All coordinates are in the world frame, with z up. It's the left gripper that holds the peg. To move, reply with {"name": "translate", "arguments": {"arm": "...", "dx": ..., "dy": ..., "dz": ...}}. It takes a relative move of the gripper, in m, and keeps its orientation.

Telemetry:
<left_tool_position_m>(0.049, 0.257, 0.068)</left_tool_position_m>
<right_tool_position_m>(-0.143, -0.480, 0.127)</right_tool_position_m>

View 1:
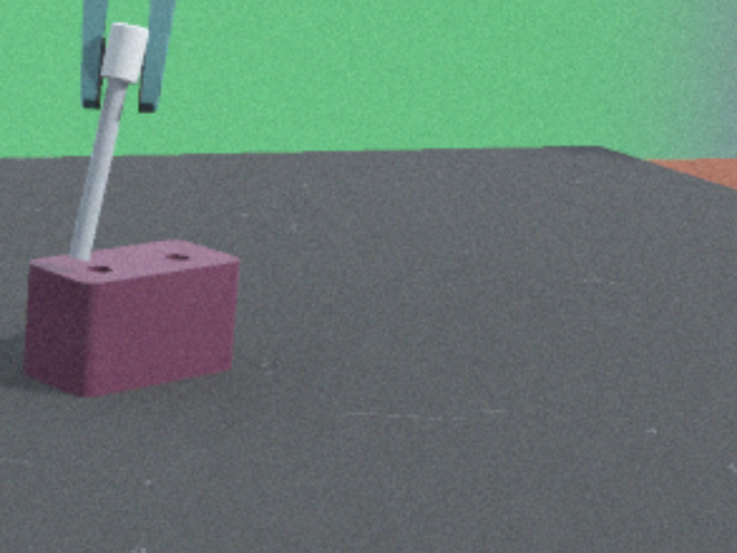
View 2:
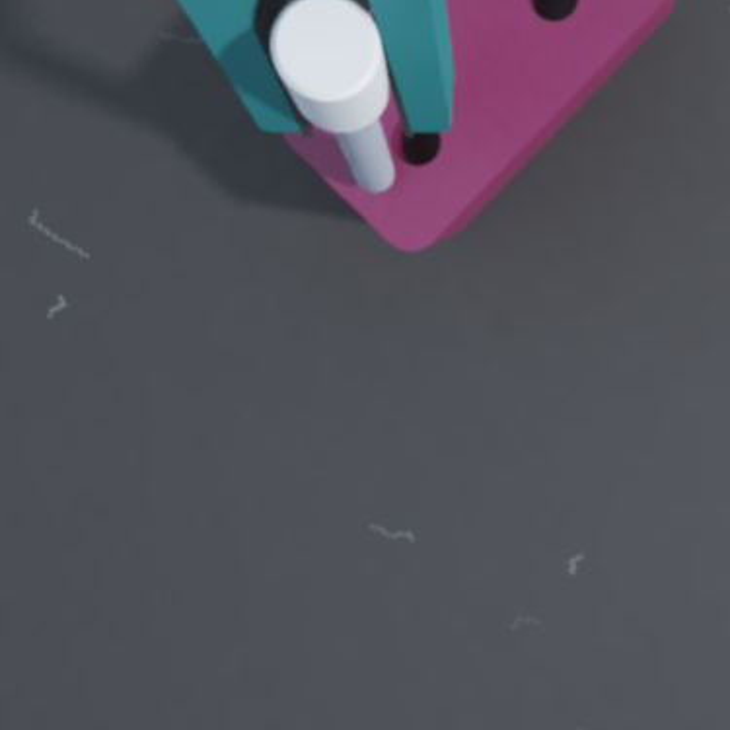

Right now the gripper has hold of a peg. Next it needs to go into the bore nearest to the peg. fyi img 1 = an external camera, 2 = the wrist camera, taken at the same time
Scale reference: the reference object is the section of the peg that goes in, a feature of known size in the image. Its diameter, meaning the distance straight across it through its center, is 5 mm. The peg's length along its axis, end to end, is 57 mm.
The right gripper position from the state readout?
(-0.143, -0.480, 0.127)
